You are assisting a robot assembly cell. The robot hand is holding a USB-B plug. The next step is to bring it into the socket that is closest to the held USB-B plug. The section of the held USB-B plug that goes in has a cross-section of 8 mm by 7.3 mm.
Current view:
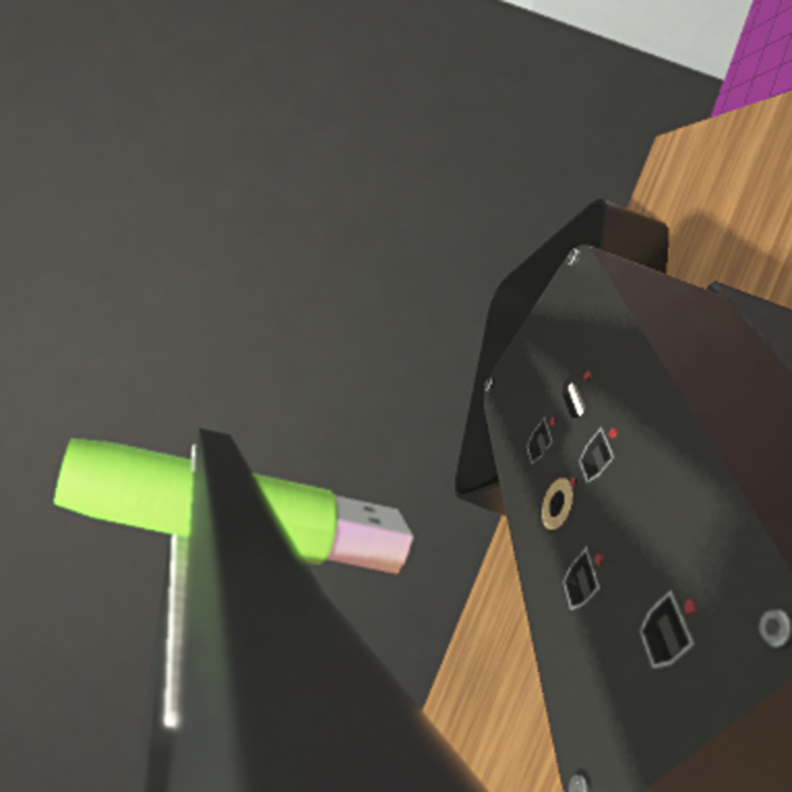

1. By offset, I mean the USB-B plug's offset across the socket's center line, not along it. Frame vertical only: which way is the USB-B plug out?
Toward the bottom
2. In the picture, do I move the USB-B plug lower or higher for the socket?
Move it higher in the picture.
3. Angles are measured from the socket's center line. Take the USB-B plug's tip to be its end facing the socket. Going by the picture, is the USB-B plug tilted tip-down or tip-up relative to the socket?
tip-up
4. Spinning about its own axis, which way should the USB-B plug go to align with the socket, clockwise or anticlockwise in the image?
It should go clockwise.
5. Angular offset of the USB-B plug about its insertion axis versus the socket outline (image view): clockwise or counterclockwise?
counterclockwise
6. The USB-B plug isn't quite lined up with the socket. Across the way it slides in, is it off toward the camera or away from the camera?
toward
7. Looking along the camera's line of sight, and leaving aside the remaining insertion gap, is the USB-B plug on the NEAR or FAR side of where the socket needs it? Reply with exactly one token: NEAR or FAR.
NEAR
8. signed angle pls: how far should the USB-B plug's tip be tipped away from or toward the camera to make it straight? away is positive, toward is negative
-4.7°
